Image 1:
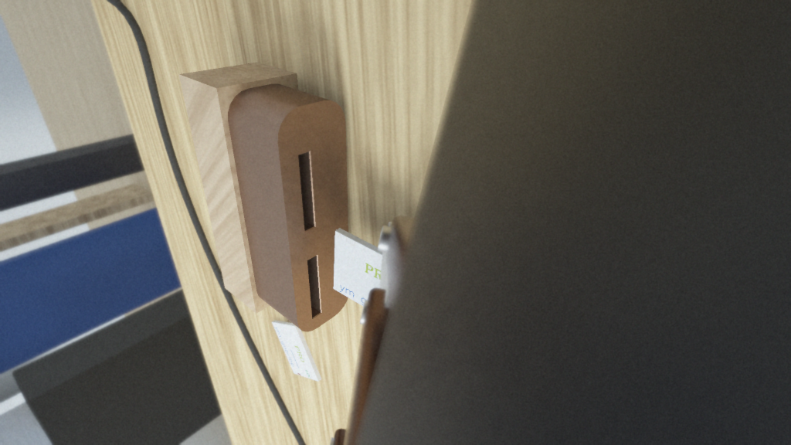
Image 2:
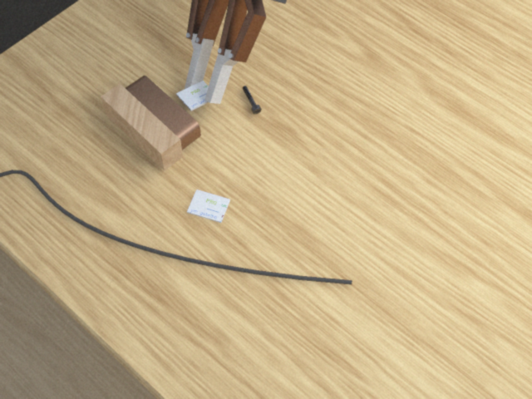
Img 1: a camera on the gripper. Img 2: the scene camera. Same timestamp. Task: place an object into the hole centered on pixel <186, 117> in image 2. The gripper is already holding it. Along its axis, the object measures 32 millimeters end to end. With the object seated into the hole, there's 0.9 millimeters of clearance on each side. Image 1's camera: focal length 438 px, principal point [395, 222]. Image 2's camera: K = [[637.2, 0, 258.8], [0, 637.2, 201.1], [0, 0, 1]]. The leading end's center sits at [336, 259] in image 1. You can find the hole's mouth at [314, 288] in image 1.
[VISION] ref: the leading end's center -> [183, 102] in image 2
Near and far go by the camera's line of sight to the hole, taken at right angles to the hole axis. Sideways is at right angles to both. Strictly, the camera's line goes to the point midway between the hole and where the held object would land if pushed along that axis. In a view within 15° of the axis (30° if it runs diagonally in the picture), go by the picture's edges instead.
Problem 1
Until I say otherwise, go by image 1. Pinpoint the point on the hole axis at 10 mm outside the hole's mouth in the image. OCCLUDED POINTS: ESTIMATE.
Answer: [334, 301]
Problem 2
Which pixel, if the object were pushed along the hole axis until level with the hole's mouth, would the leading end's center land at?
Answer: [315, 247]
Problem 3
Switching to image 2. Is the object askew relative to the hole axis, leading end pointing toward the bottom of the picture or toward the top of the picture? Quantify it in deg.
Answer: Up, 8.4°
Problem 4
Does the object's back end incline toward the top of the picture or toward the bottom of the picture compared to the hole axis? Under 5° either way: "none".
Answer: Down
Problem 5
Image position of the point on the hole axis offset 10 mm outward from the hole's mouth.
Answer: [195, 111]
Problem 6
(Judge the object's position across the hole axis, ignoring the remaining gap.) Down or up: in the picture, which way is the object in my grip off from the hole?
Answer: up
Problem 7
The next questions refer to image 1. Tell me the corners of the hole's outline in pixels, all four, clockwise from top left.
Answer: [307, 260], [317, 255], [321, 312], [312, 318]
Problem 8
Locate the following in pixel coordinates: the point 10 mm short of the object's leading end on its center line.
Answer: [360, 273]
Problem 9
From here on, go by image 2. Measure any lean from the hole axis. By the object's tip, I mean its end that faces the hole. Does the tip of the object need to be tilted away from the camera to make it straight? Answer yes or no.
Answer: yes
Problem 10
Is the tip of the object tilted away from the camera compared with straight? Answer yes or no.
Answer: no
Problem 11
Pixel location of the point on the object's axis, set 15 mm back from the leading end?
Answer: [196, 95]
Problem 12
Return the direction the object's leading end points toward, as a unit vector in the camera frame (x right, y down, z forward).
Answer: [-0.77, 0.47, -0.44]
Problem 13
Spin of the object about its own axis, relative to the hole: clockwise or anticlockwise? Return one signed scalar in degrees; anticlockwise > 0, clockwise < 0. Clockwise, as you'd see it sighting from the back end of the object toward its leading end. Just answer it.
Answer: 0.6
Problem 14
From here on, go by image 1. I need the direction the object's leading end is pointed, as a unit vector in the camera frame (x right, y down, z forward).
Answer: [-0.83, -0.39, 0.41]
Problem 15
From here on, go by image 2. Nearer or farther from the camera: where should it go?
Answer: nearer
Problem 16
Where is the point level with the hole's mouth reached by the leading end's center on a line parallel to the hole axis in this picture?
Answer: [175, 107]
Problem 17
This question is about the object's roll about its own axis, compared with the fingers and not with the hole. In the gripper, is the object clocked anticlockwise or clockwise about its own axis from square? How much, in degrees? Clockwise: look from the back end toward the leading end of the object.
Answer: Anticlockwise, 19.0°
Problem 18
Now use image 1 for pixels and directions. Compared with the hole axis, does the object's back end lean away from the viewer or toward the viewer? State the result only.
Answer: Away
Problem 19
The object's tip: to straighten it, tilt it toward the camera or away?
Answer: Away, by 8.8°.
